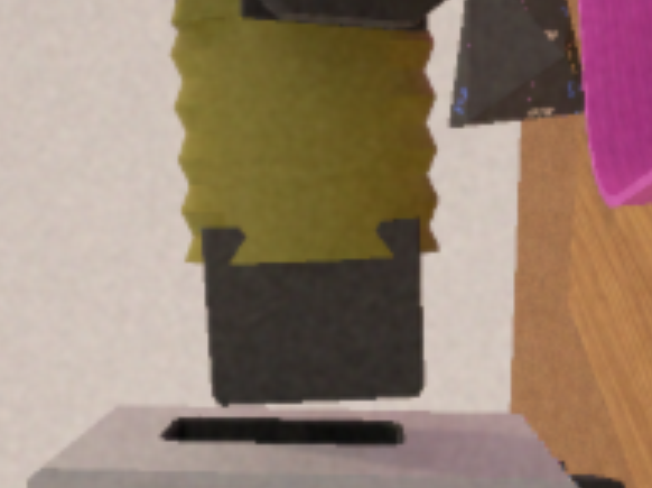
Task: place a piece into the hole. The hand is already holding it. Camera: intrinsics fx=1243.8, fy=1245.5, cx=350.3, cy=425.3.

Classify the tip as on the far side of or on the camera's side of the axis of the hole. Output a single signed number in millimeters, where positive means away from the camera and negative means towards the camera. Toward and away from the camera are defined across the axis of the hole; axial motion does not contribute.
0.5
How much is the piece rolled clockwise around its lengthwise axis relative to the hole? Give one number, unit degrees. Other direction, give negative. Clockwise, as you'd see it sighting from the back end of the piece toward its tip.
-1
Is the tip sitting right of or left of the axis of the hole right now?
Right
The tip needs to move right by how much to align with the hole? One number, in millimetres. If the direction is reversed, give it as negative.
-3.0
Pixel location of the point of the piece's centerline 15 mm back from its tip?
[310, 220]
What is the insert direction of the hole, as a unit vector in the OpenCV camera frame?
[-0.02, 0.98, 0.17]
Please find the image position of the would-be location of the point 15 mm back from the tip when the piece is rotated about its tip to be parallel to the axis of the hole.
[321, 220]
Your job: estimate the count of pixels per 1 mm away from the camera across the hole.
2.0
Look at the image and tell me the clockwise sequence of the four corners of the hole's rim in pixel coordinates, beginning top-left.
[181, 416], [396, 421], [400, 445], [161, 440]
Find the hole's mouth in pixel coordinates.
[285, 430]
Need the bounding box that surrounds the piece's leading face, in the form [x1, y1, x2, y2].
[217, 378, 420, 406]
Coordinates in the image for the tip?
[319, 392]
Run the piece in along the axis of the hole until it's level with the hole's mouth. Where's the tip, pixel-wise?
[318, 429]
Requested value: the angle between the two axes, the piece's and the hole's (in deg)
4
